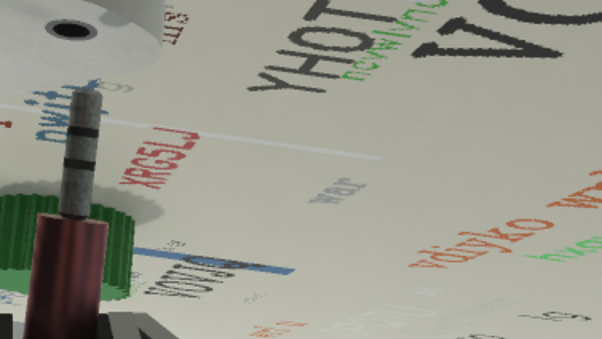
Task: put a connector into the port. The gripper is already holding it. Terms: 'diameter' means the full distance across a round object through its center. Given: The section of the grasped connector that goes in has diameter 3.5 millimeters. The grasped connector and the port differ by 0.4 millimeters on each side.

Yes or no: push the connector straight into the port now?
No. Swing the connector's rear end 16 deg toward the camera, pivoting on its tip. Move the connector 3 mm left and 2 mm toward the camera. Then slide it straight in.

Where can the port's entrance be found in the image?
(71, 30)

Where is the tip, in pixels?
(87, 89)

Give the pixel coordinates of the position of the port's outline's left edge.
(52, 28)

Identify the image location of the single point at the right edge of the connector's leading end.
(98, 90)

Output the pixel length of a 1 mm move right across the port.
8.9

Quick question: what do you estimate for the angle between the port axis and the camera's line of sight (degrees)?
68 deg

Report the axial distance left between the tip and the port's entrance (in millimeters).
6 mm

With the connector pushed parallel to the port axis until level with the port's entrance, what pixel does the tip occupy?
(93, 39)
